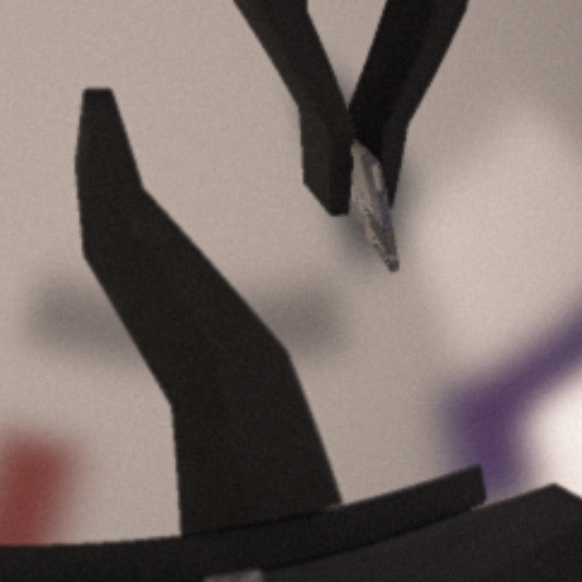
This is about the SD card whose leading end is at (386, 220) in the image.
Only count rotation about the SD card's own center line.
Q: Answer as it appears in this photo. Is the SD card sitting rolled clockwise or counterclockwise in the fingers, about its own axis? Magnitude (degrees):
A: Counterclockwise, 17 degrees
